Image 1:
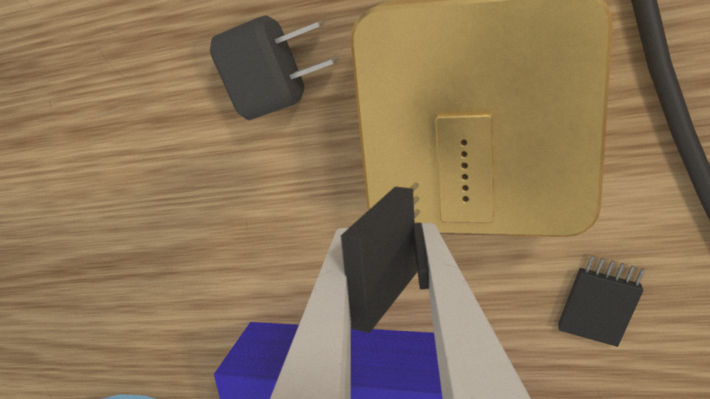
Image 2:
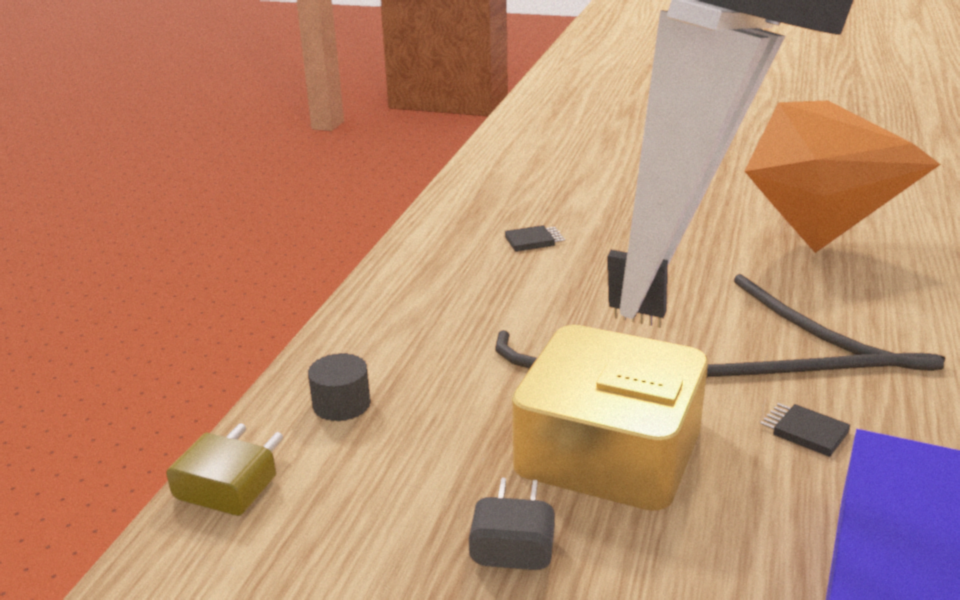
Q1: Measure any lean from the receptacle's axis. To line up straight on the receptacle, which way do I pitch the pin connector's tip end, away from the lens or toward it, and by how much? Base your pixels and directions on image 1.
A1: Away from the lens, 5°

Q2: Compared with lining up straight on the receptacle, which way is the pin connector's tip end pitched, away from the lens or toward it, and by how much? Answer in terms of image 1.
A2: Toward the lens, 5°

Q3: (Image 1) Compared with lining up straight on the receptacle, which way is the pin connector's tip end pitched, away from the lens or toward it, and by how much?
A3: Toward the lens, 5°

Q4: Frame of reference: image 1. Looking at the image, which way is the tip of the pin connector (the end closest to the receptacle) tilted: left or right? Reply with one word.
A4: right

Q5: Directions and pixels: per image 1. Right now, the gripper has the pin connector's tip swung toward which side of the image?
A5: Right

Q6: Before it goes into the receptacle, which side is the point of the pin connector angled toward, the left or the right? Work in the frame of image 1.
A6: It's angled toward the right.

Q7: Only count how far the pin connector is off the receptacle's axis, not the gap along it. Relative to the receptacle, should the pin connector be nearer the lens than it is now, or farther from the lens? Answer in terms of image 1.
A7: Nearer

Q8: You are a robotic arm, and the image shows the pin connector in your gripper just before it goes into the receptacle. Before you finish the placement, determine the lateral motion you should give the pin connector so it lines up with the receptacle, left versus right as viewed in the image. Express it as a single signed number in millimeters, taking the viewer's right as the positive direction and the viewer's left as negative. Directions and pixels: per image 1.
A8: +8 mm

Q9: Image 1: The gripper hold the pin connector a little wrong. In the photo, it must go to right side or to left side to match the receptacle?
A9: Right side
